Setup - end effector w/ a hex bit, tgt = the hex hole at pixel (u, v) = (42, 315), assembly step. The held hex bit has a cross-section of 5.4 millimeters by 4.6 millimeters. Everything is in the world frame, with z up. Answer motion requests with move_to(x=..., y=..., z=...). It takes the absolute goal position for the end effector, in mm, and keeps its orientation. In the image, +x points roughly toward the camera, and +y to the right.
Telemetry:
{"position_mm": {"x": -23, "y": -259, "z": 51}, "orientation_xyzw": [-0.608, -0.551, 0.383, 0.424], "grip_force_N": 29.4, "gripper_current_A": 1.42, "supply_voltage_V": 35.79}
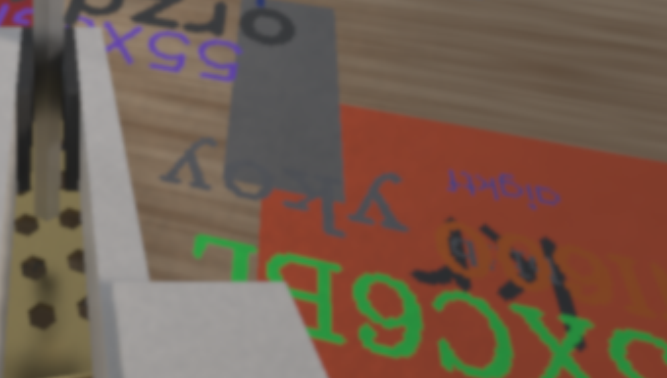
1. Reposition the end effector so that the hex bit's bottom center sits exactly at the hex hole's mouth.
move_to(x=-9, y=-261, z=40)
